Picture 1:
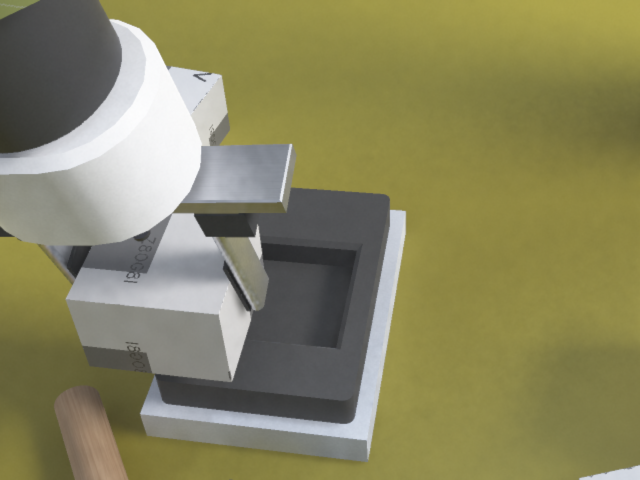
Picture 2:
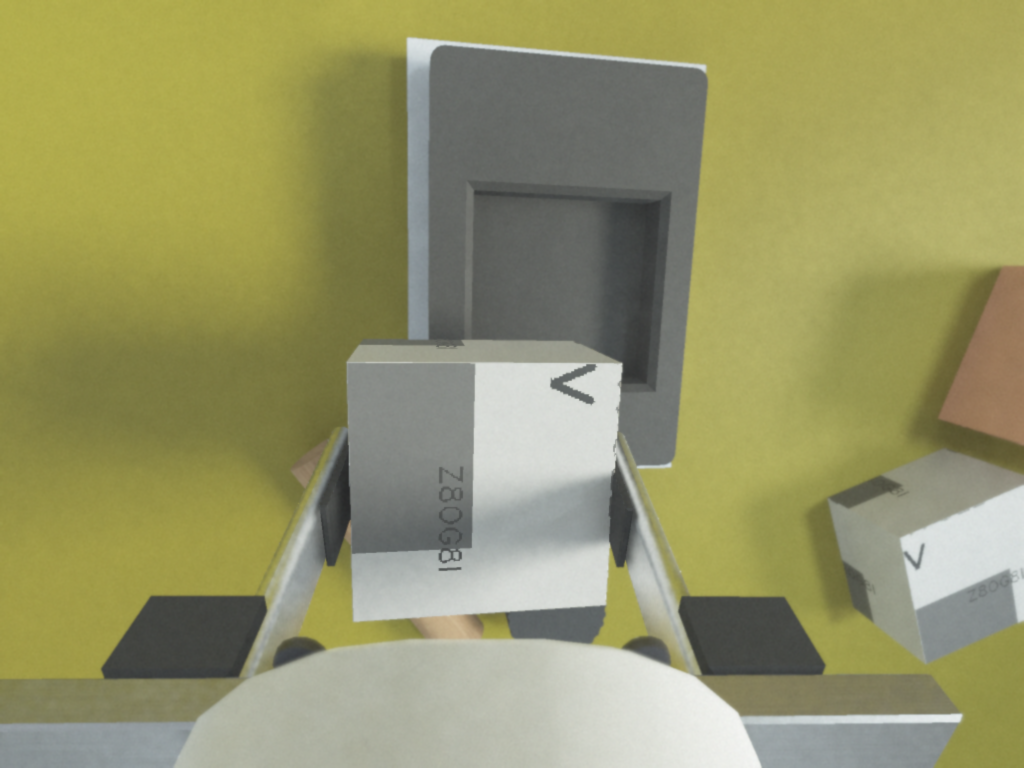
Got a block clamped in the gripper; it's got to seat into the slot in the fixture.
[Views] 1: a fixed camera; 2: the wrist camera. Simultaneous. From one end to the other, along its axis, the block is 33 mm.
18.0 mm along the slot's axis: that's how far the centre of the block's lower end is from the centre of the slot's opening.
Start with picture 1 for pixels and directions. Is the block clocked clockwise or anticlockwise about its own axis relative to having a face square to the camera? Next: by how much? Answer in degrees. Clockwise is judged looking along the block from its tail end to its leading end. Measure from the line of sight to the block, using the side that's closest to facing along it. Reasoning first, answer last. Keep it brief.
Across its leading end, its midline runs from (113, 311) to (249, 325)
Square to the camera, that would run from (110, 335) to (249, 301)
So it's rolled about 26° clockwise
So: Clockwise, 26°
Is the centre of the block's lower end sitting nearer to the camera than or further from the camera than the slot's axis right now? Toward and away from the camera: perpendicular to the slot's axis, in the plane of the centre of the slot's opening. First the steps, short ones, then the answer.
Picture 1: leading end at (180, 318), slot at (281, 287)
Picture 2: leading end at (470, 441), slot at (567, 292)
Let g be the gap along the axis, d the offset away from picture 1's camera, and s the offset to the right in picture 1
s ≈ -37.3 mm
In picture 1 it looks -5.9 mm out along the axis: 0.69 g + 0.72 d + 0.06 s = -5.9
In picture 2 it looks 38.0 mm across the axis (down is positive): -0.87 d - 0.5 s = 38.0
Solving: g = 17.9 mm, d = -22.2 mm
So: Nearer
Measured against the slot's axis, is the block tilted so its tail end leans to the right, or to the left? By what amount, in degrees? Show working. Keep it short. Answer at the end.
Leading end at (180, 318)
30 mm back along its center line: (165, 256)
If it were straight, that would be at (165, 256)
The difference has a component of 0.7 px to the right
At about 3.17 px/mm, that's 0.7 / 3.17 = 0.2 mm
Its tail end leans asin(0.2 / 30) = 0° that way
So: 0°
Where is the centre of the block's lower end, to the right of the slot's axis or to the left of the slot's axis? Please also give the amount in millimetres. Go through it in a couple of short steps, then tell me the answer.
Leading end at (180, 318), slot at (281, 287)
Gap along the axis ≈ 18.0 mm
Pushed straight in, it lands at (189, 352)
Its miss has a component of 102.8 px to the left
Scale that way ≈ 2.76 px/mm
Offset = 102.8 / 2.76 = 37.2 mm
So: Left, 37.2 mm
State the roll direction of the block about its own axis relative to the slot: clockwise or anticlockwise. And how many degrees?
0°
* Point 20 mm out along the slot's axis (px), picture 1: (276, 249)
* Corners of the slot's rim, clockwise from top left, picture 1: (233, 236), (356, 246), (335, 344), (200, 331)
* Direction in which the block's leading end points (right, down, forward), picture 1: [0.05, 0.72, 0.69]
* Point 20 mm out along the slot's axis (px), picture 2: (588, 296)
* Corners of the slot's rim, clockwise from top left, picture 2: (474, 189), (664, 198), (649, 385), (471, 385)
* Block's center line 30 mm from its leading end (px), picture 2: (484, 488)
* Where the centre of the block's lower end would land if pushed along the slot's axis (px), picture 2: (464, 421)
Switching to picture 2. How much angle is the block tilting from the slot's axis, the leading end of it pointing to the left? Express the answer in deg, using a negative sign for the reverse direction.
0
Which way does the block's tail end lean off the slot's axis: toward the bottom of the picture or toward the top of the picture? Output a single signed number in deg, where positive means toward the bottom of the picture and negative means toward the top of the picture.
0
